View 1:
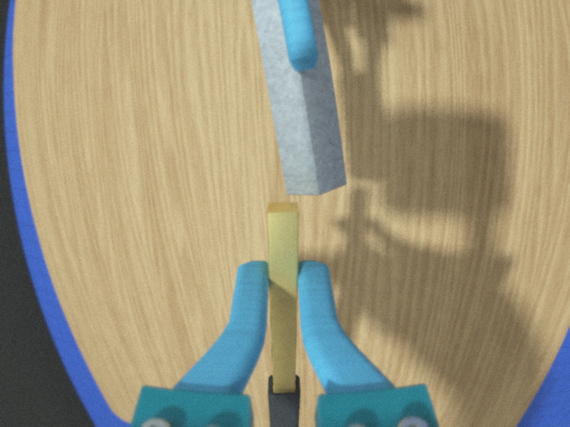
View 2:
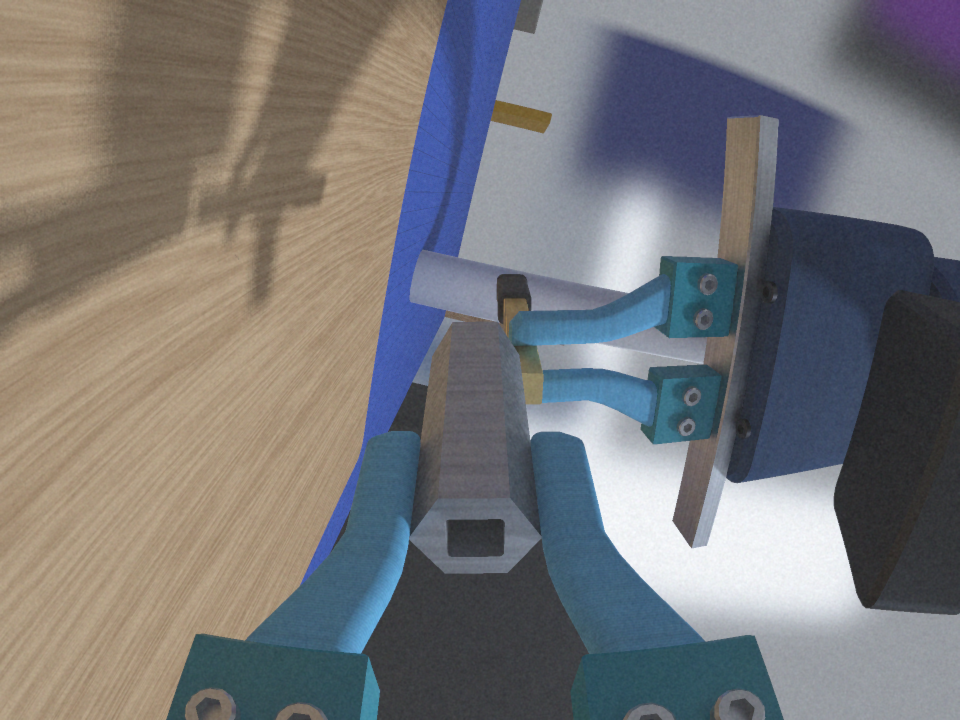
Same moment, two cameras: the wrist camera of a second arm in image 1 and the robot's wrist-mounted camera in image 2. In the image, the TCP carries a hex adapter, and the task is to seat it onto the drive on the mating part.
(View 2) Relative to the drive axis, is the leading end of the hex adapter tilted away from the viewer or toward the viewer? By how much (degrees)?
Toward, 10°

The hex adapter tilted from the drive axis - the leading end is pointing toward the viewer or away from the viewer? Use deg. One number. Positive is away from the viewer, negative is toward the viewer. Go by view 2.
-10

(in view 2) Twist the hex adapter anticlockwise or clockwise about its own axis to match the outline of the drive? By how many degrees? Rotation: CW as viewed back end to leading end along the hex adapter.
Clockwise, 1°

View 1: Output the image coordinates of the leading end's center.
[315, 184]

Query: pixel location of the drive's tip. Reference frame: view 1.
[283, 207]

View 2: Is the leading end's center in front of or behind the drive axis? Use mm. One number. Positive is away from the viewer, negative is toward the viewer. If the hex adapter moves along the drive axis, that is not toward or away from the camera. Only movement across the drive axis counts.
-7.9

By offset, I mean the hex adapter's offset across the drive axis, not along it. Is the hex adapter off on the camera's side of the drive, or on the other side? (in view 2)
the camera's side

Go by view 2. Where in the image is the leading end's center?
[475, 354]

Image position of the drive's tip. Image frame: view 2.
[525, 388]

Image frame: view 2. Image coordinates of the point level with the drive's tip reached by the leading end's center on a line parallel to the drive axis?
[476, 350]

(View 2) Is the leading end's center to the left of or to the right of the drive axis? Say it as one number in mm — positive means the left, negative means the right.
8.9

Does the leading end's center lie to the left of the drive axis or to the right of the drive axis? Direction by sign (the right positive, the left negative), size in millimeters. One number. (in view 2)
-8.9

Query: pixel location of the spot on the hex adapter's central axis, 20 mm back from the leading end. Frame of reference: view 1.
[301, 98]

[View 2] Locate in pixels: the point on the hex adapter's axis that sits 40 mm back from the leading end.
[475, 524]

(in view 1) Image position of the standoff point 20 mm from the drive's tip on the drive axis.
[282, 107]

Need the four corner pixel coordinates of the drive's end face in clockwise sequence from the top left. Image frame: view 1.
[268, 202], [297, 202], [299, 212], [266, 212]

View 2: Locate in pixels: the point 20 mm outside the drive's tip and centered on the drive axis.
[533, 441]

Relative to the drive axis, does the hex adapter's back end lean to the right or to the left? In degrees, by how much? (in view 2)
Right, 1°

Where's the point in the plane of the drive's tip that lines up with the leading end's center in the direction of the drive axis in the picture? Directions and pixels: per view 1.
[314, 193]
